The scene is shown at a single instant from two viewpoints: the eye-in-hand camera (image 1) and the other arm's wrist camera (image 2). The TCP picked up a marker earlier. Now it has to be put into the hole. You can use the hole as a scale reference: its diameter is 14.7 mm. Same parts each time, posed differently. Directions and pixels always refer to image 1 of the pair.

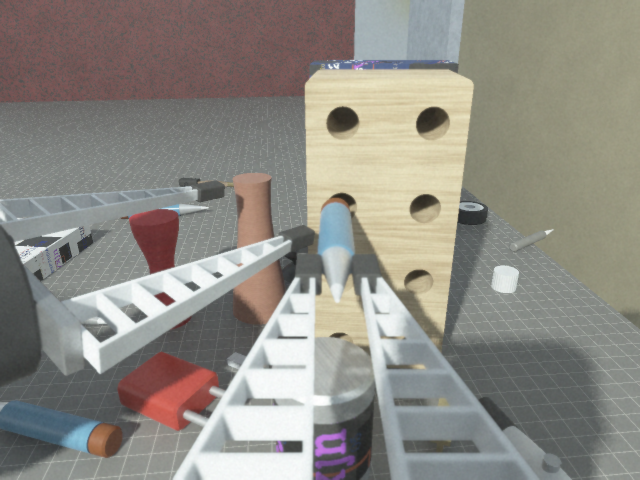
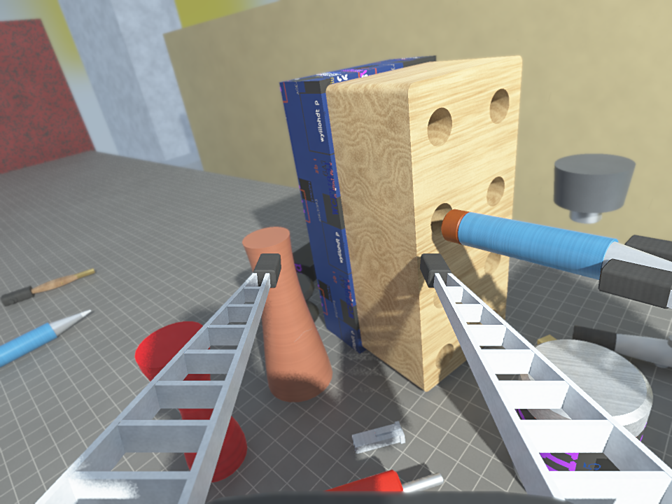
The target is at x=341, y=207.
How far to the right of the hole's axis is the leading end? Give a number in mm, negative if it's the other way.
-2.8
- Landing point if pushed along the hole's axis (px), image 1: x=335, y=206
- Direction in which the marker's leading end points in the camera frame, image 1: [0.02, -0.38, 0.92]

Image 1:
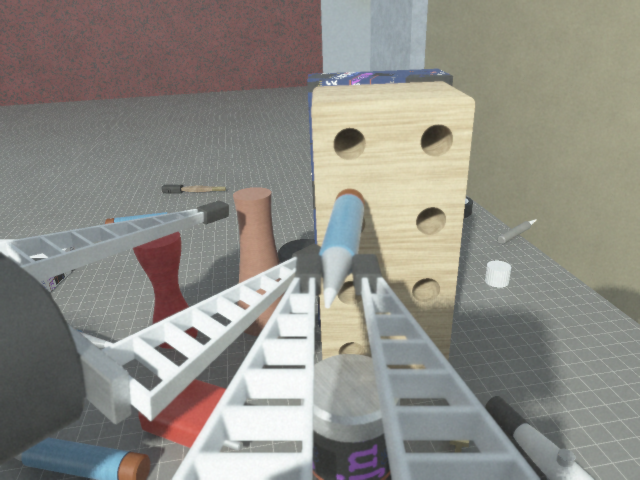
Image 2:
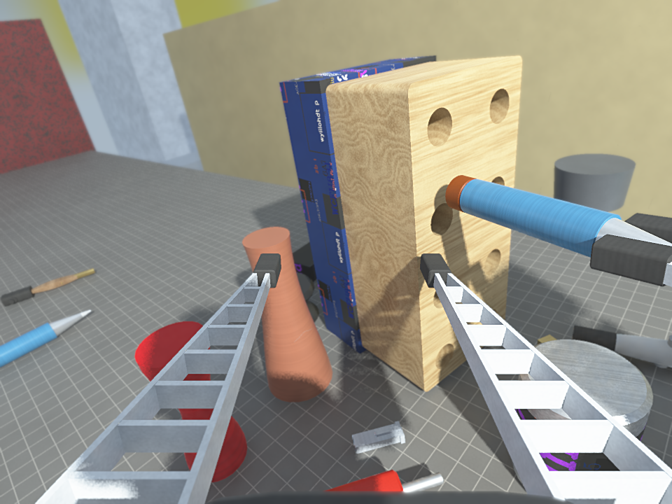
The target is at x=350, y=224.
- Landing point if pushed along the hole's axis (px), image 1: x=349, y=195
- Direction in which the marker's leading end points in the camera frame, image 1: [0.13, -0.45, 0.88]

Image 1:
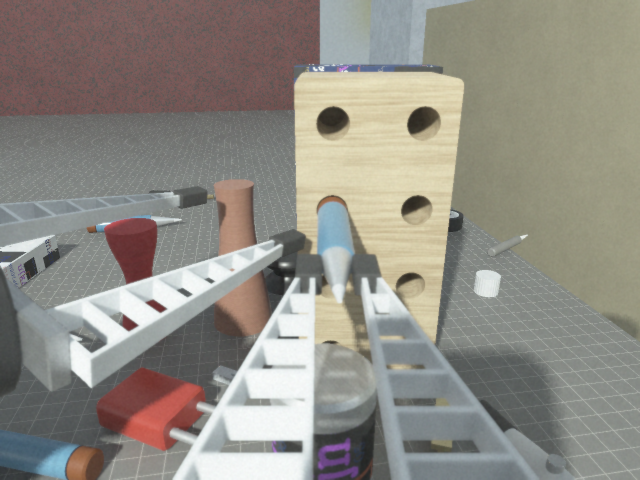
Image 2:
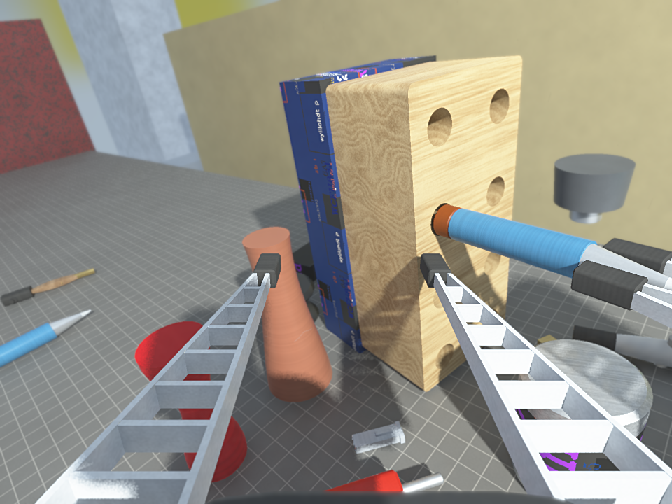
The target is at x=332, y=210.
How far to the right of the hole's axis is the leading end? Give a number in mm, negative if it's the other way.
0.0
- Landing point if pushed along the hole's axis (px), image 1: x=332, y=210
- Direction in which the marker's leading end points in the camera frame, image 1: [0.00, -0.39, 0.92]

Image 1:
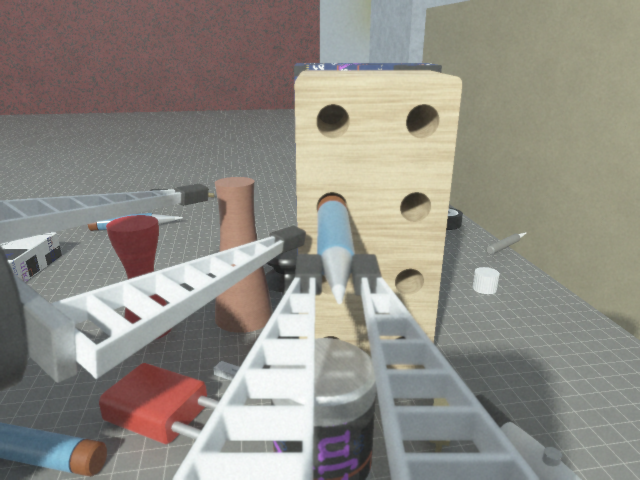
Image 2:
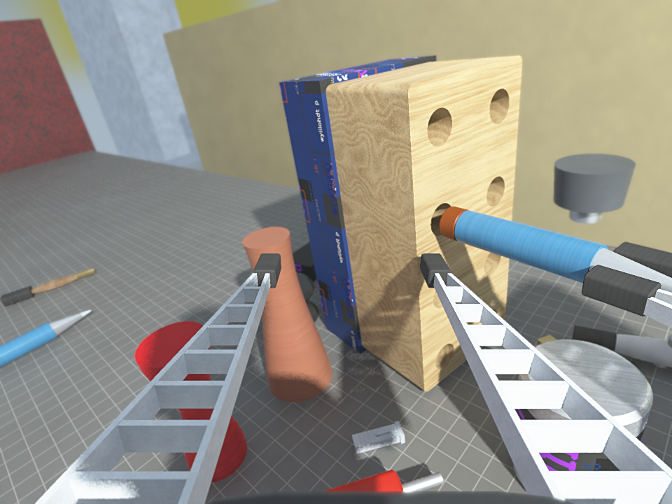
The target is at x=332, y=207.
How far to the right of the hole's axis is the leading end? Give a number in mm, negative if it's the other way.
0.0
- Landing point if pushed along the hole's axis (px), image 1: x=332, y=207
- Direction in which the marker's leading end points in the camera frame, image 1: [0.00, -0.40, 0.92]

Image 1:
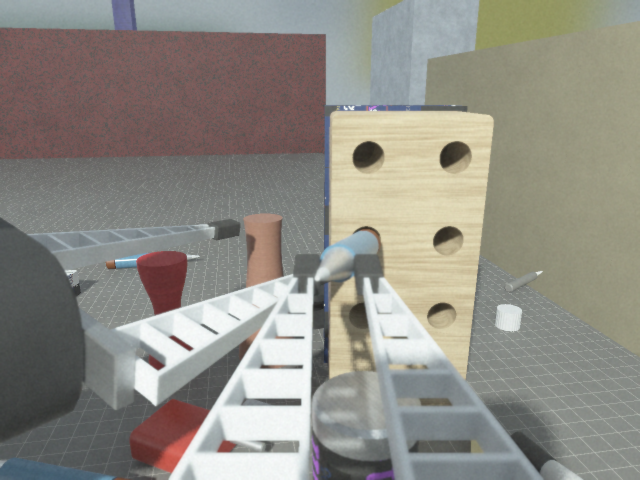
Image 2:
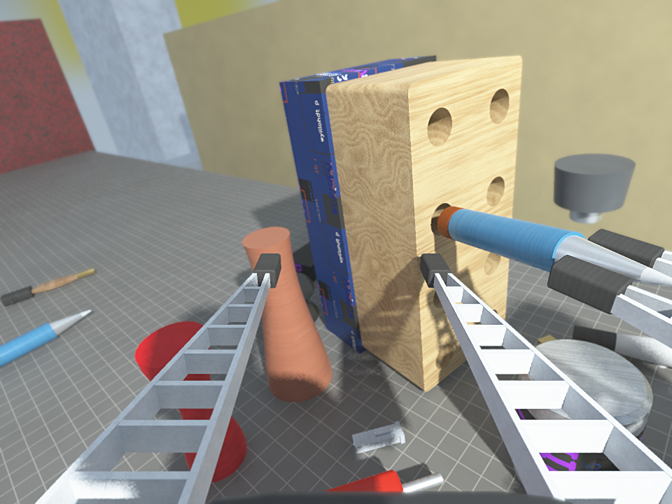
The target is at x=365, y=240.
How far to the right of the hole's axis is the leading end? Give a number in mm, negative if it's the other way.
0.0
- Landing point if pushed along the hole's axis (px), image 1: x=365, y=241
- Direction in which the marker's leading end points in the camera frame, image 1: [0.26, -0.13, 0.96]

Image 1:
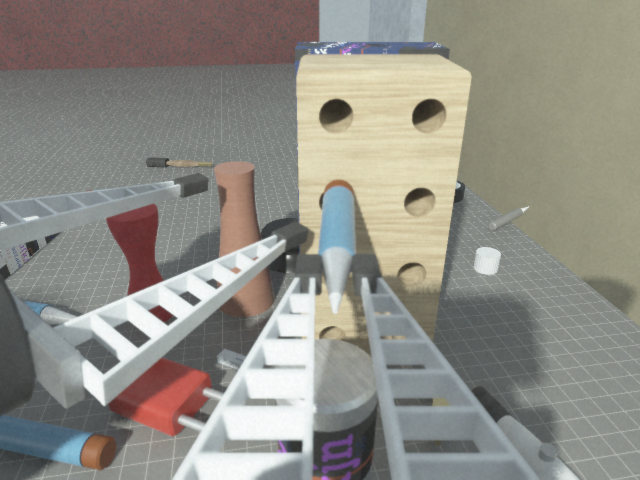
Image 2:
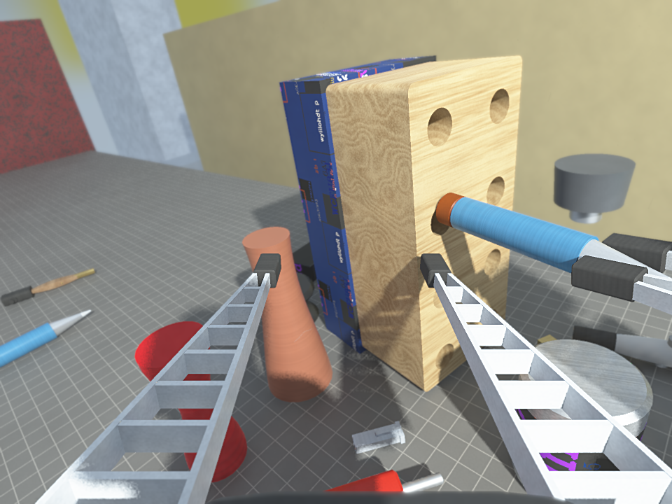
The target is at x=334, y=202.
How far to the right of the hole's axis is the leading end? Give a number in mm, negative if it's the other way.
+2.3
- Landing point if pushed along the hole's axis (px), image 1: x=338, y=192
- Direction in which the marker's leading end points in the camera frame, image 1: [0.05, -0.52, 0.86]
